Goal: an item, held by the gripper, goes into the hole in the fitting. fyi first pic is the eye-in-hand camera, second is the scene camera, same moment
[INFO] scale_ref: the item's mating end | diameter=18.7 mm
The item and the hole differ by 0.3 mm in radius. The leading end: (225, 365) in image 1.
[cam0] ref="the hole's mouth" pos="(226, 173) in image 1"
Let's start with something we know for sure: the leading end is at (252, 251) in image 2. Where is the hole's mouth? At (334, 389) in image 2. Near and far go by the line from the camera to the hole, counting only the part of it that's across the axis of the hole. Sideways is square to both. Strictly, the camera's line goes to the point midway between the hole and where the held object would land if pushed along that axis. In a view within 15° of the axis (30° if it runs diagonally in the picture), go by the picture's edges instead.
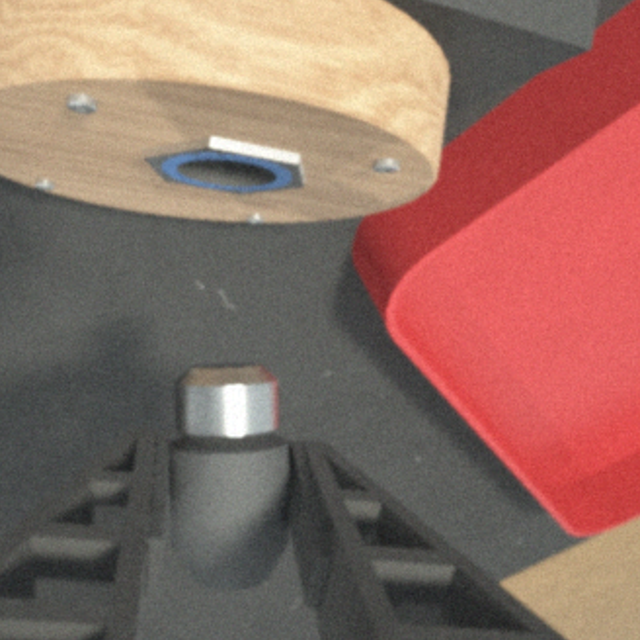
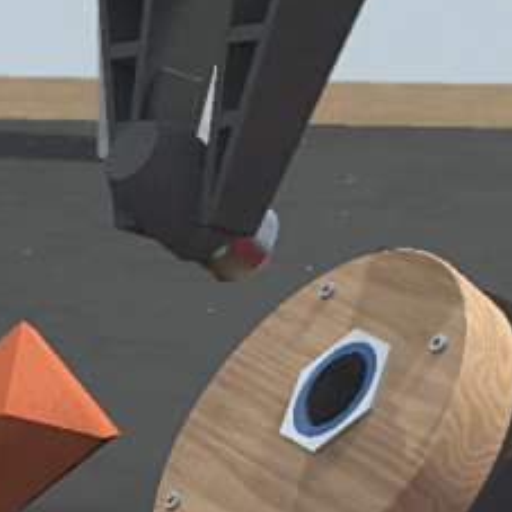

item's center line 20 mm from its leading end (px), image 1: (228, 474)
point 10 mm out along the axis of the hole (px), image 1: (221, 227)
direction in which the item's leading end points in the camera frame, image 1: [-0.03, -0.98, -0.18]
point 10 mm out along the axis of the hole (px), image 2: (303, 364)
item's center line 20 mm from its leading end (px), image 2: (192, 201)
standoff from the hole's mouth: 3.6 cm
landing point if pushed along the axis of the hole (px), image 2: (364, 343)
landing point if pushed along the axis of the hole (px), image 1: (244, 157)

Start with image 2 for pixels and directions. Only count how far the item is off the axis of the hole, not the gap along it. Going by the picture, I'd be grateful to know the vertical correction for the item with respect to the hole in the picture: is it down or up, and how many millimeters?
Down, 12 mm

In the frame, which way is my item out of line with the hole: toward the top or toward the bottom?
top

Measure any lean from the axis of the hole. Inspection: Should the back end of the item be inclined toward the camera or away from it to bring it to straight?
The back end should be inclined 7.4° away from the camera.

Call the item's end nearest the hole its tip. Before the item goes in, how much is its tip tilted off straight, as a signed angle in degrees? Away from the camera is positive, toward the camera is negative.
+7.4°

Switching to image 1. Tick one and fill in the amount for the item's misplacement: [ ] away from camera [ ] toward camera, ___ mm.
Toward camera, 12 mm

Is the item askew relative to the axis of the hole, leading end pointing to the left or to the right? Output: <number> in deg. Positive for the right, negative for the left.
-6.9

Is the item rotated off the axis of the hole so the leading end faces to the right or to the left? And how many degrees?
6.9° left
